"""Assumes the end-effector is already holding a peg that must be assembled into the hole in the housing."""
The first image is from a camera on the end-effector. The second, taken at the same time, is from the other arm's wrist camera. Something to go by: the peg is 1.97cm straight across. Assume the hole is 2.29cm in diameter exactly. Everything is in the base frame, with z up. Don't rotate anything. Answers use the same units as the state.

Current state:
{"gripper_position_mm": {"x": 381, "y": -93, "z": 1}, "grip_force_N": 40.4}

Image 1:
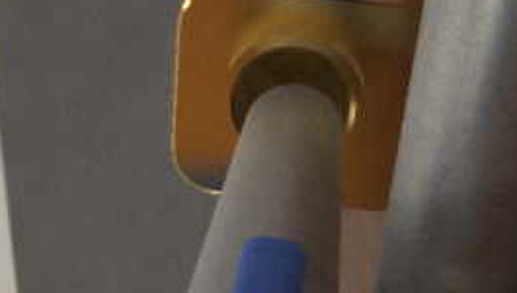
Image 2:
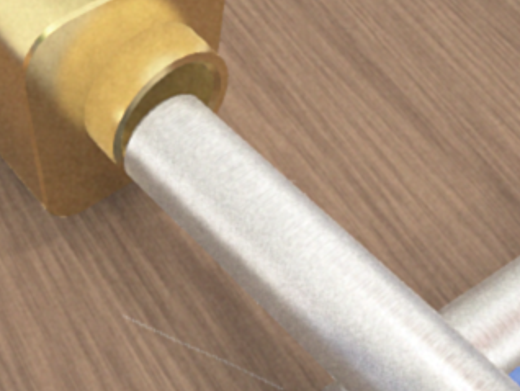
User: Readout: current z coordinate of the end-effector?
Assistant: 1 mm
